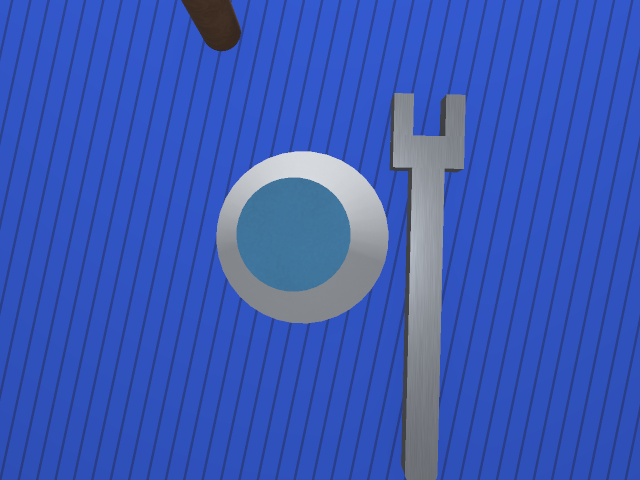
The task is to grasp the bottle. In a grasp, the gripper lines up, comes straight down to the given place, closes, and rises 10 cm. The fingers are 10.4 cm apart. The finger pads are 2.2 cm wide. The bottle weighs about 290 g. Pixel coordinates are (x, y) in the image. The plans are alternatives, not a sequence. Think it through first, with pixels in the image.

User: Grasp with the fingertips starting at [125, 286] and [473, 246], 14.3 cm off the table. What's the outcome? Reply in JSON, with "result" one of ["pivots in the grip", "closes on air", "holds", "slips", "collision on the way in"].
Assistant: Way in: clear.
The fingers overlap it by 2.1 cm from their tips.
Width at the pads: 2.7 cm
Once gripped, the pads press on it head-on.
Weight: about 290 g
Center of mass: [306, 238], 0.7 cm horizontally from the middle of where it's gripped
The pads can hold that.
Answer: {"result": "holds"}

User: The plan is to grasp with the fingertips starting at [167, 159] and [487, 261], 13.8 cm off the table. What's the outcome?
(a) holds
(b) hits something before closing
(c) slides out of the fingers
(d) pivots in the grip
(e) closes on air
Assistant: Way in: clear.
The fingers overlap it by 2.6 cm from their tips.
Width at the pads: 2.8 cm
Once gripped, the pads press on it head-on.
Weight: about 290 g
Center of mass: [306, 238], 0.7 cm horizontally from the middle of where it's gripped
The pads can hold that.
Answer: a

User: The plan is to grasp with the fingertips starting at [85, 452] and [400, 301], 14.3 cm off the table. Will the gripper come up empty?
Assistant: Way in: clear.
Between the pads: nothing. They close 0.6 cm to the side of it.
Answer: Yes.
